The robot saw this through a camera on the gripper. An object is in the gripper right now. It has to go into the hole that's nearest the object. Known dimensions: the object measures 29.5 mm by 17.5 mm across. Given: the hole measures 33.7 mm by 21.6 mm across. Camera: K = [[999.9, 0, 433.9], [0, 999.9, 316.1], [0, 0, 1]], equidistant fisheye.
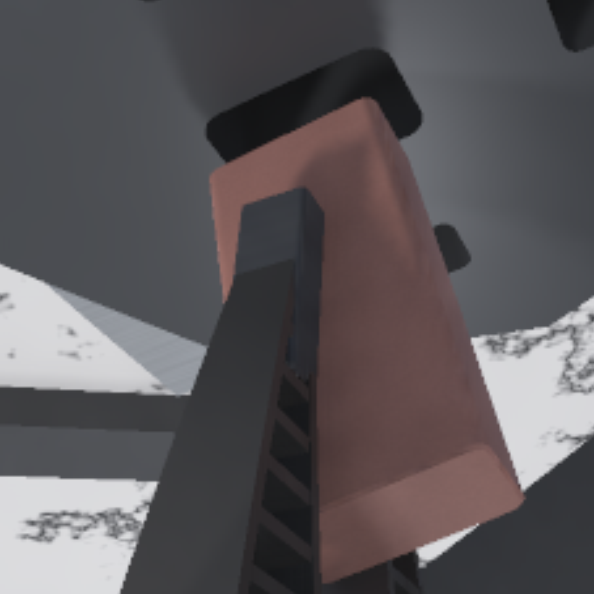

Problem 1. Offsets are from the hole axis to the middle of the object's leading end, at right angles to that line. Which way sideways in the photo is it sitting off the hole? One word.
left

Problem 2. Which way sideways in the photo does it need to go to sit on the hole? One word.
right

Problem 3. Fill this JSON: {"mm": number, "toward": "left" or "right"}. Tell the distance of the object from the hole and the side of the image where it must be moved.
{"mm": 2.0, "toward": "right"}

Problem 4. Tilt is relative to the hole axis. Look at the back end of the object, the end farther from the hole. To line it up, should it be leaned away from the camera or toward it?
Away

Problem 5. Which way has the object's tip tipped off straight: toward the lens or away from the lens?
Away from the lens, by 4°.

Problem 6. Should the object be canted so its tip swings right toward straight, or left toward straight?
Right
